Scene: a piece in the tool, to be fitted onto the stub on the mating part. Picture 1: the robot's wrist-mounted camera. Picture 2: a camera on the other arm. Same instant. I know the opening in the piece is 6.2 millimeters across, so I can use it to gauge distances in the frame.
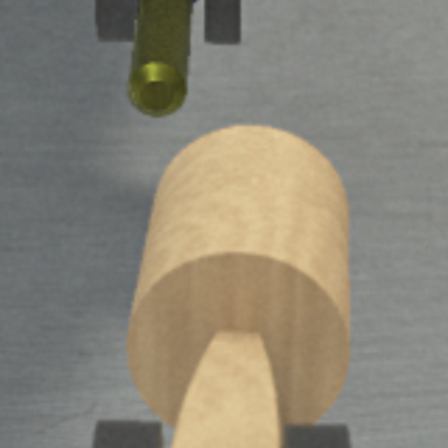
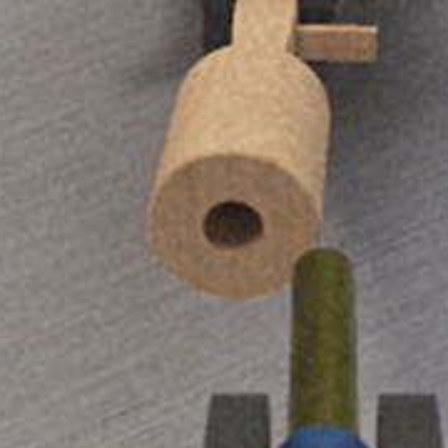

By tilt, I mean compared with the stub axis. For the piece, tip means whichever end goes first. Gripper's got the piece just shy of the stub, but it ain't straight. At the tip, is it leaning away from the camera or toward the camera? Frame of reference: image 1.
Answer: Away

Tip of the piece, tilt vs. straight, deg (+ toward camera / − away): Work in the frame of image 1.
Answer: -2°

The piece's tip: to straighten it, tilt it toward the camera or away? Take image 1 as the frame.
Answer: Toward, by 2°.

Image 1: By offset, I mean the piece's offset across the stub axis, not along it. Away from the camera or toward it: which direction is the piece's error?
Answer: Away from the camera.

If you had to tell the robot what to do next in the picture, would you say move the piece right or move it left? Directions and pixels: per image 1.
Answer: I'd say move it left.

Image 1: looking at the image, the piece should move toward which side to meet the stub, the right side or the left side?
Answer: the left side

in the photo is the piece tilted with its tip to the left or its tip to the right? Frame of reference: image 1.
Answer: right

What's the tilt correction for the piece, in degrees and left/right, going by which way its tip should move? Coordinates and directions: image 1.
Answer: 3° left

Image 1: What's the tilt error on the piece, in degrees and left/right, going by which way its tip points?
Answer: 3° right
